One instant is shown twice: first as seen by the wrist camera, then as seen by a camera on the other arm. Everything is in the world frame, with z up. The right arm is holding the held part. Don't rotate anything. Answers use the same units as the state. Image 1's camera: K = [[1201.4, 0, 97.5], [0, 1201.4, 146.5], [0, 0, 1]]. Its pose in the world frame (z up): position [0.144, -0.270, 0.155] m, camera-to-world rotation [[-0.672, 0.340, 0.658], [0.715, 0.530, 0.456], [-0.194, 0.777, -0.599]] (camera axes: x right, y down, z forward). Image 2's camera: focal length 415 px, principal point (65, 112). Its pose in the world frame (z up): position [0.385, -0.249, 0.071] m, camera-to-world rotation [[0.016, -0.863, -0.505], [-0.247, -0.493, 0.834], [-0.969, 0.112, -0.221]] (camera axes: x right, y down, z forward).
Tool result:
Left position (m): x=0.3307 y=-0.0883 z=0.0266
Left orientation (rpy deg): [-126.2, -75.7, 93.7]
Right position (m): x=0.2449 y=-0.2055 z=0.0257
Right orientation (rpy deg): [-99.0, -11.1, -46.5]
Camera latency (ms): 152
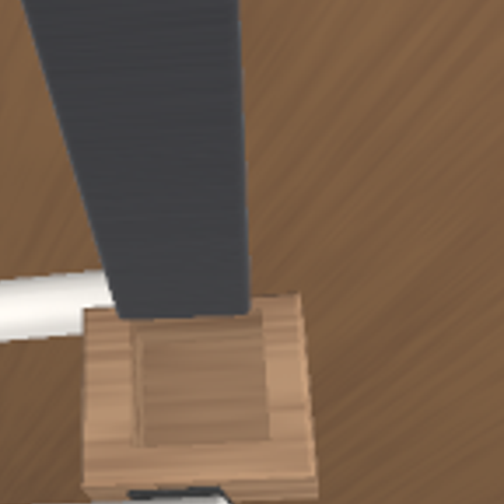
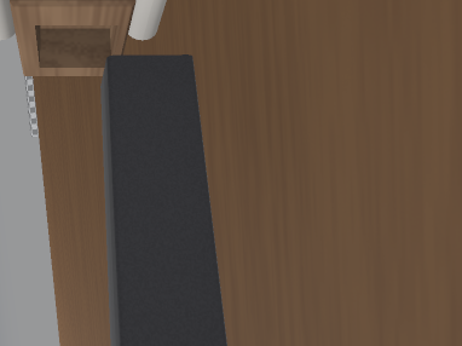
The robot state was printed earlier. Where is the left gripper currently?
x=0.3307 y=-0.0883 z=0.0266
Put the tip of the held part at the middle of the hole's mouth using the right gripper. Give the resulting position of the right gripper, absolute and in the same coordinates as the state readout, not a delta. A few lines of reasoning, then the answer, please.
Now at x=0.2449 y=-0.2055 z=0.0257
Move by x=0.0055 y=0.0160 z=0.0217
x: 0.2449 + 0.0055 = 0.2504
y: -0.2055 + 0.0160 = -0.1895
z: 0.0257 + 0.0217 = 0.0474
=> x=0.2504 y=-0.1895 z=0.0474
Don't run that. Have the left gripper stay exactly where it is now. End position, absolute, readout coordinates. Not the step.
x=0.3307 y=-0.0883 z=0.0266
